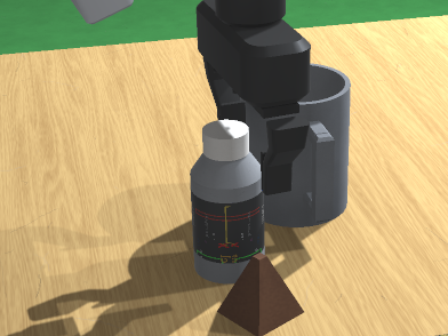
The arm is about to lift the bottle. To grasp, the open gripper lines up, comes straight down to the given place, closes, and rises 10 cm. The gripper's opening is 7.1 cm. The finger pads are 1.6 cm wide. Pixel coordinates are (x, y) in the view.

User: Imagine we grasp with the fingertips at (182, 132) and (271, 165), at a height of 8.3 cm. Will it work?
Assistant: Yes.
